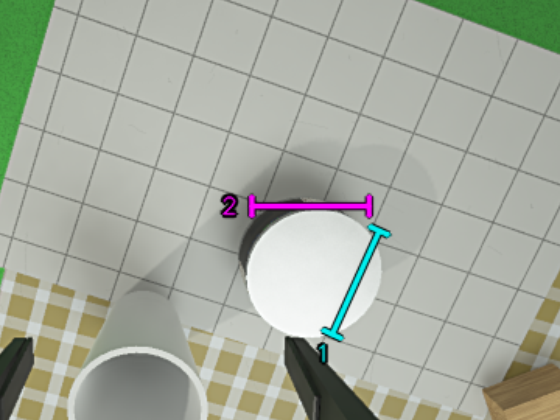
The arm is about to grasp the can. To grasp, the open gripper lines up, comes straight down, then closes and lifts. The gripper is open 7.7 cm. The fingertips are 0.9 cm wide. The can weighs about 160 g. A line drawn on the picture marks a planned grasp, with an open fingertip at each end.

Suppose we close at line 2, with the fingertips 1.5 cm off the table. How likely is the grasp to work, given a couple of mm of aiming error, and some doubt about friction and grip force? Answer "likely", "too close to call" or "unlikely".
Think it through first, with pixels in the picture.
Open fingertips: (251, 206) and (369, 206)
Way in: clear.
The fingers overlap it by 2.0 cm from their tips.
They only catch its edge, so the first finger pushes it aside.
Answer: unlikely
